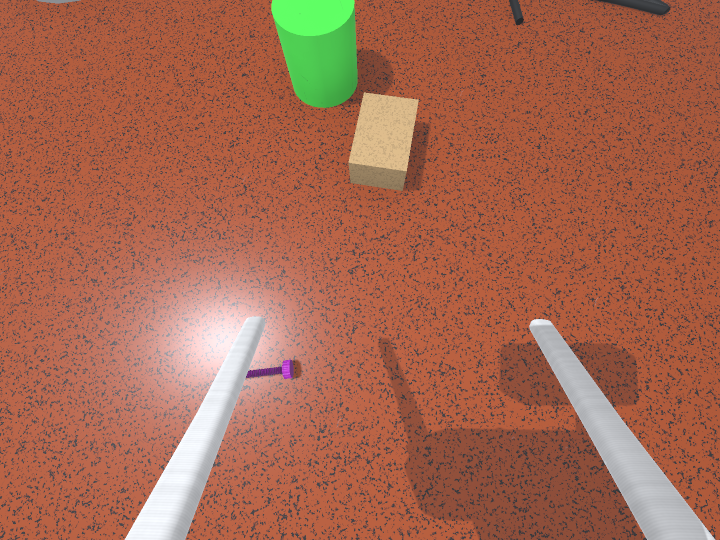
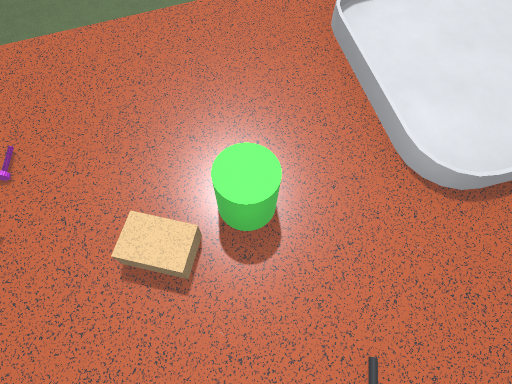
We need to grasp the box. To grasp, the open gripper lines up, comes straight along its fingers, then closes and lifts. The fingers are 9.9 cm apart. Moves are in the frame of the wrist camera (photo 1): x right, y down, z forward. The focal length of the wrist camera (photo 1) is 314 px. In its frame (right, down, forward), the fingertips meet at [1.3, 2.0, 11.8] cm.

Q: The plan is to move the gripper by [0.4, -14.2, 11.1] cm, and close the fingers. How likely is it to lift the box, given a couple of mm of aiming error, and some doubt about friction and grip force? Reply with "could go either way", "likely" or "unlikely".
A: unlikely

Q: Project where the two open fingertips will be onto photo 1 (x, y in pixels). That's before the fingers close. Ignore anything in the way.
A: [316, 102] and [452, 100]

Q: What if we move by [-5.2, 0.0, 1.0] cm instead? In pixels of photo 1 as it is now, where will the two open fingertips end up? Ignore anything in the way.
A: [145, 317] and [386, 319]

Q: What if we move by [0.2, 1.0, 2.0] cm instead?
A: [283, 337] and [509, 339]

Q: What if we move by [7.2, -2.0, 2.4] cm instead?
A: [438, 268] and [661, 269]

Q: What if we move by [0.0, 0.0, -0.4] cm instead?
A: [261, 323] and [536, 326]
